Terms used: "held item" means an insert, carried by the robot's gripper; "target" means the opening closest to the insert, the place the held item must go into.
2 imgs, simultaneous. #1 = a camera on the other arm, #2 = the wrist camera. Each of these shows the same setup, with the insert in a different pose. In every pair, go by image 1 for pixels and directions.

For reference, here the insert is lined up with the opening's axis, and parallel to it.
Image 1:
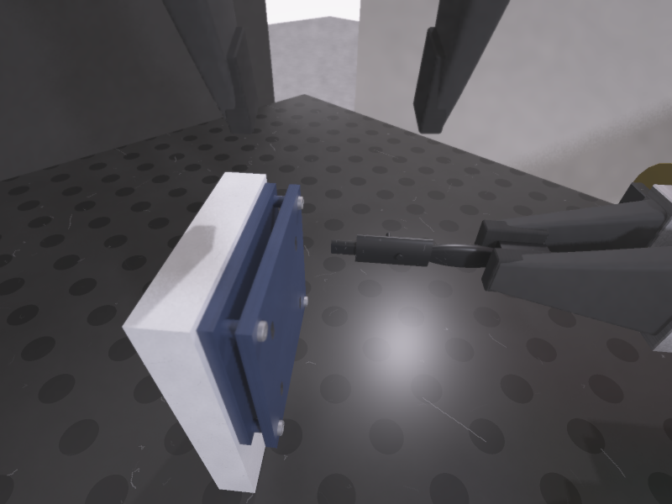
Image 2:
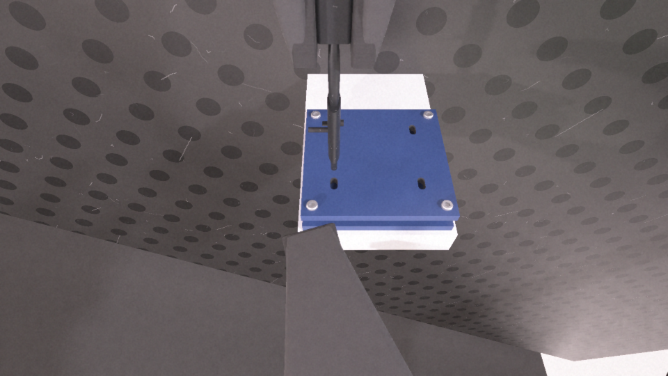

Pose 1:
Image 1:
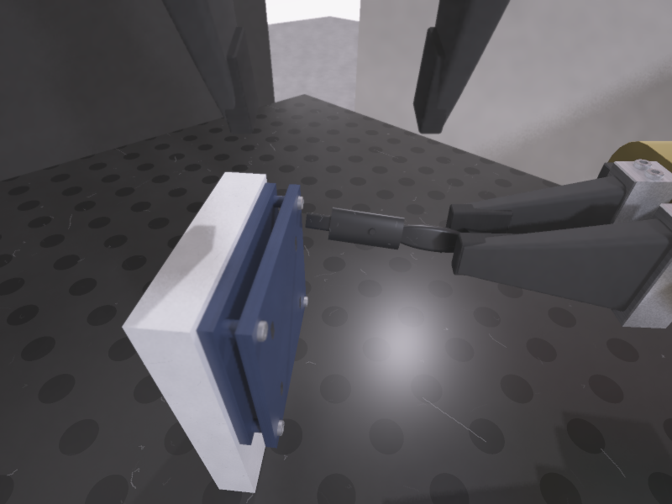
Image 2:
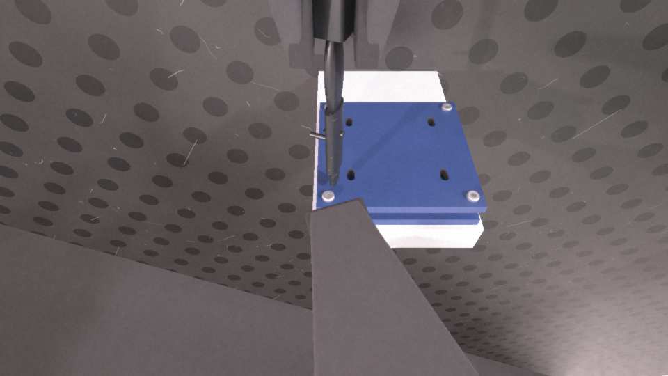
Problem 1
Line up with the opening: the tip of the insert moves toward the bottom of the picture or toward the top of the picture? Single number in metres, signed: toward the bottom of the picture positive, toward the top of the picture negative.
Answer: +0.010
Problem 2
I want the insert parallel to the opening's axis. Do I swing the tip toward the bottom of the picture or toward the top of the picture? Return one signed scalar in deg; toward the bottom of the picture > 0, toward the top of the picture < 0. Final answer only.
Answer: +4

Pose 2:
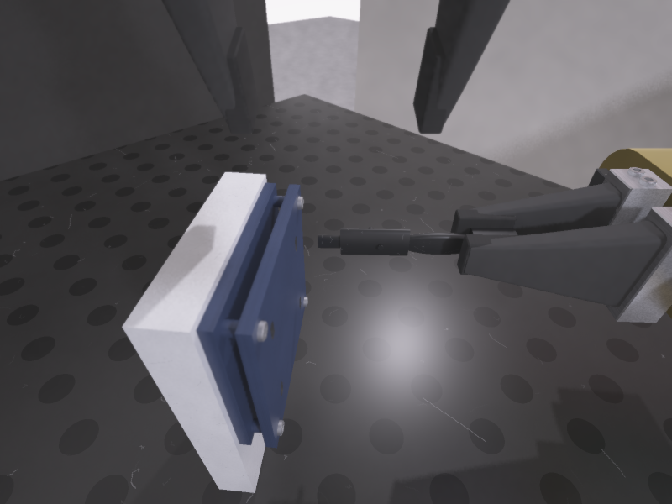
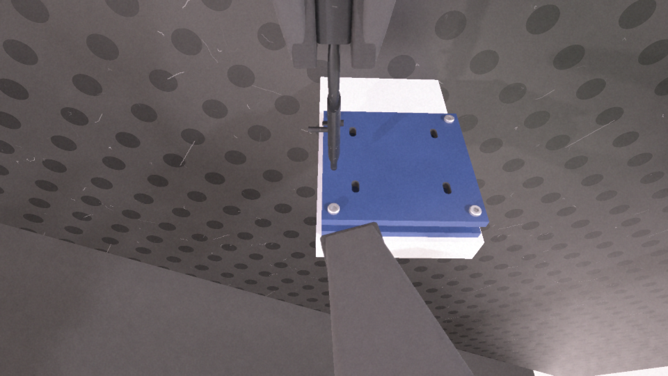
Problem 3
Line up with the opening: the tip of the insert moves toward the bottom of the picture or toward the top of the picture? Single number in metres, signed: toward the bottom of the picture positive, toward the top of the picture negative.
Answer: +0.002
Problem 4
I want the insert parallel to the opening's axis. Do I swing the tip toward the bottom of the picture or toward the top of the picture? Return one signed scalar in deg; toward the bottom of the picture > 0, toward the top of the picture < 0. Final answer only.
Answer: -3

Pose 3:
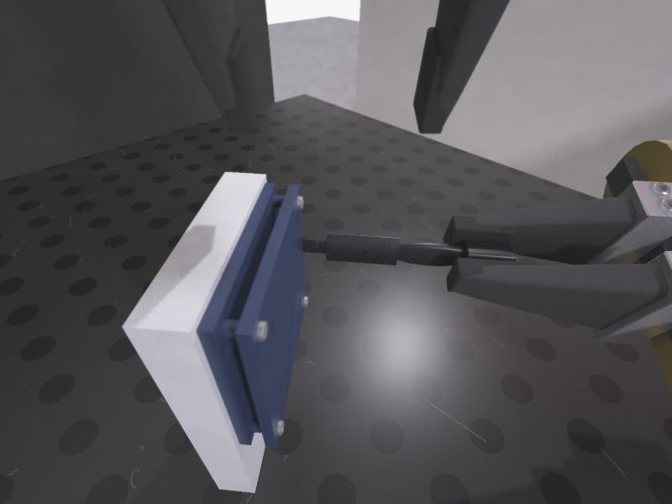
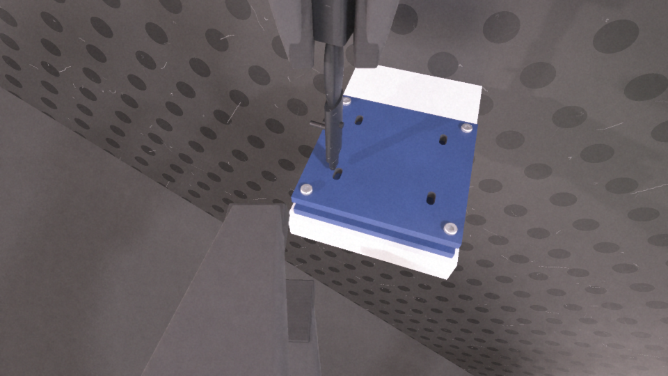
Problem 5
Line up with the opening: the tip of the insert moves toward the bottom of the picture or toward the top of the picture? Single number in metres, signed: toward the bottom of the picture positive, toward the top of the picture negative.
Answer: 0.000
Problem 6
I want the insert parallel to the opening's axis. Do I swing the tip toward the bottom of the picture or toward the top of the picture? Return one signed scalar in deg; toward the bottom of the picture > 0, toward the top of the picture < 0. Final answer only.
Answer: 0

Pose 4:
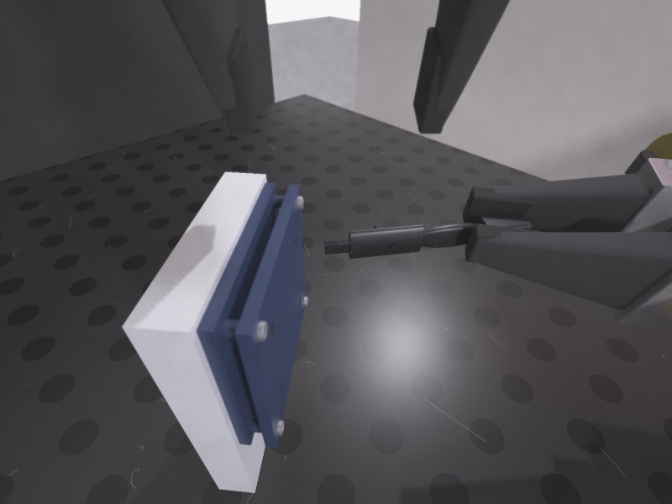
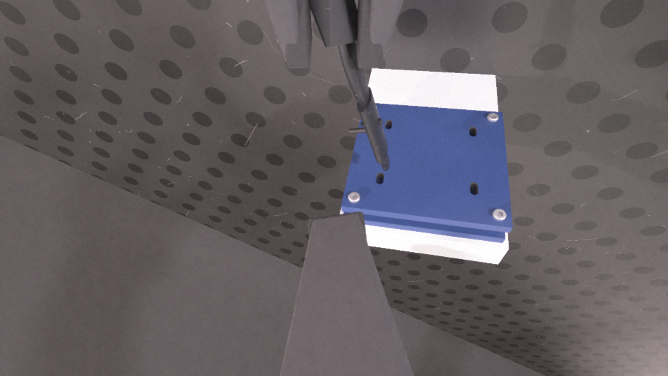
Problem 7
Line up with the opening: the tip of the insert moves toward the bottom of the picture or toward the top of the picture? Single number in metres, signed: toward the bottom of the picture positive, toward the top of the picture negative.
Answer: -0.001
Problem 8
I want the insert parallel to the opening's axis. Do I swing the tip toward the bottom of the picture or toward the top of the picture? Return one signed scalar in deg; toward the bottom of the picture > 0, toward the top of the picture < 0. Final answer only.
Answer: -10

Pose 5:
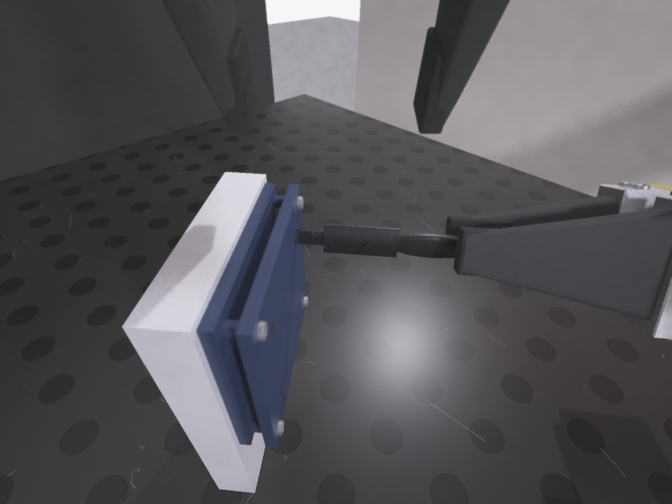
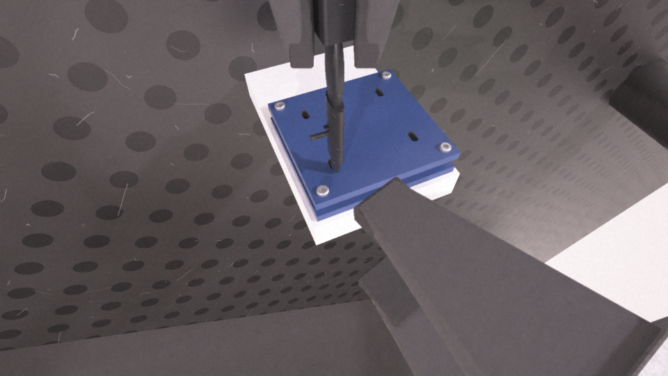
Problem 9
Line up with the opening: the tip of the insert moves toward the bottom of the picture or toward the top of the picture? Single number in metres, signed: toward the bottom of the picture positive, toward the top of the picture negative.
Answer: +0.003
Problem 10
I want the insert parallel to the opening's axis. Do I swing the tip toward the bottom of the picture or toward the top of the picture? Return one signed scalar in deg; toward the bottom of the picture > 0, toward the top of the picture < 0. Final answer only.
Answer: 0
